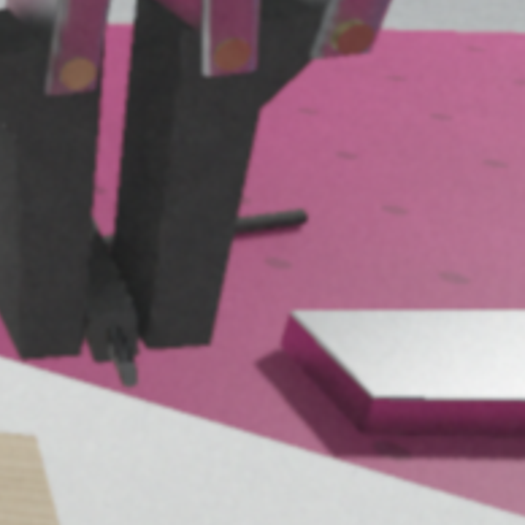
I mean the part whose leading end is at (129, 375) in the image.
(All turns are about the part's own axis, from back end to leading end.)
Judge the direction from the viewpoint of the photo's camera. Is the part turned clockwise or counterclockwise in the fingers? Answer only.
Counterclockwise

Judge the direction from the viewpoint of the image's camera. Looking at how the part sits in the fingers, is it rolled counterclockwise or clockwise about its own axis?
Counterclockwise
